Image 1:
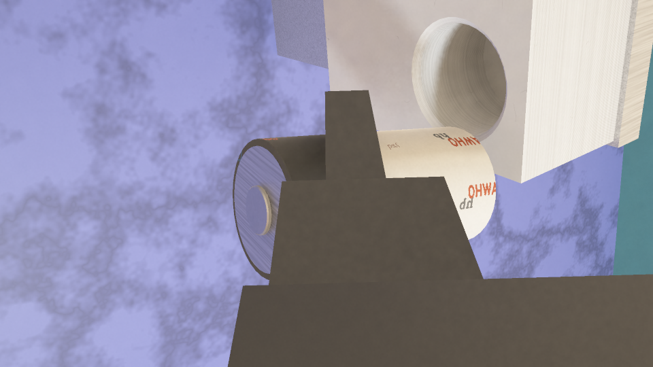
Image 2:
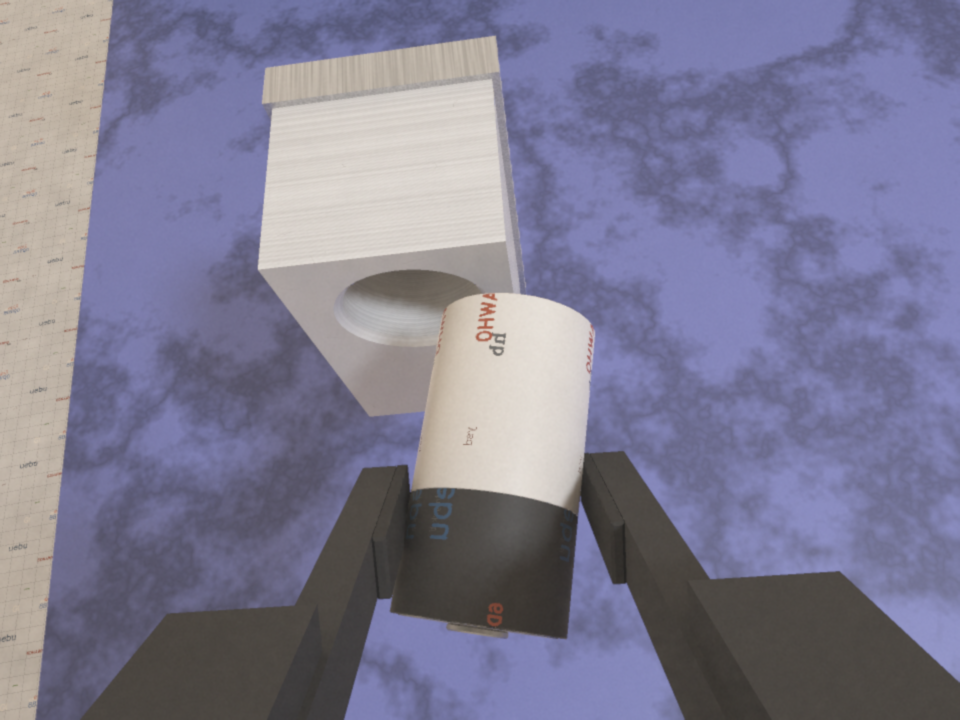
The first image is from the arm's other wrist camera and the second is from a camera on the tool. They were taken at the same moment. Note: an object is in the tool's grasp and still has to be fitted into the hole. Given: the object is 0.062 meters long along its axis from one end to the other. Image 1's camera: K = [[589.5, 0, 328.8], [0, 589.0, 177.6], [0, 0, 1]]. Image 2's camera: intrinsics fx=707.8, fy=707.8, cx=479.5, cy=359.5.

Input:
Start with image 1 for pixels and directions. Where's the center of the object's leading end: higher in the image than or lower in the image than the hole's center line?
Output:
lower

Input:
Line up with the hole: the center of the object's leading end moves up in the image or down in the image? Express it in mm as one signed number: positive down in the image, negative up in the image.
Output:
-27.5

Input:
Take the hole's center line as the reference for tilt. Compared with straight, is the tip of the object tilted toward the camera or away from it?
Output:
The tip is tilted 3° away from the camera.

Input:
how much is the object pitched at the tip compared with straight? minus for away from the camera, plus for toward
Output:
-3°

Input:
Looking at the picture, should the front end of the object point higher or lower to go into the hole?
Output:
higher

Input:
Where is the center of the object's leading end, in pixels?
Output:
[451, 184]

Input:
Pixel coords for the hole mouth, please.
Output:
[455, 82]

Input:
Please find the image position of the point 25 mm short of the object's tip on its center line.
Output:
[383, 193]

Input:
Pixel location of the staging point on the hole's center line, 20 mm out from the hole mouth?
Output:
[404, 97]

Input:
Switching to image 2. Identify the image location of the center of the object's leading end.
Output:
[517, 327]

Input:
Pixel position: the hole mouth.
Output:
[413, 312]

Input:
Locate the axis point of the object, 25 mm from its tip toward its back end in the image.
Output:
[502, 439]

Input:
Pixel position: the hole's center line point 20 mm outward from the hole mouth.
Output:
[415, 388]

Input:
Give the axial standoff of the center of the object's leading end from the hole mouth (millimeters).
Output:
13.1

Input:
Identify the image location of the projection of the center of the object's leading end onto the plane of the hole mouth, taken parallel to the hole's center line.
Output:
[513, 275]

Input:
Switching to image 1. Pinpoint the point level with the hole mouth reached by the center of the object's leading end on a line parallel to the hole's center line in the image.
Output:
[483, 171]

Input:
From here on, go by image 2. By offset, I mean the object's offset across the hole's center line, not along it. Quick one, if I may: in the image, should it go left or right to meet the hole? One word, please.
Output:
left

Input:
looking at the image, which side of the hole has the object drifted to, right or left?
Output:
right

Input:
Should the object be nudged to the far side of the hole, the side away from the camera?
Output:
Yes

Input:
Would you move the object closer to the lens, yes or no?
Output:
No
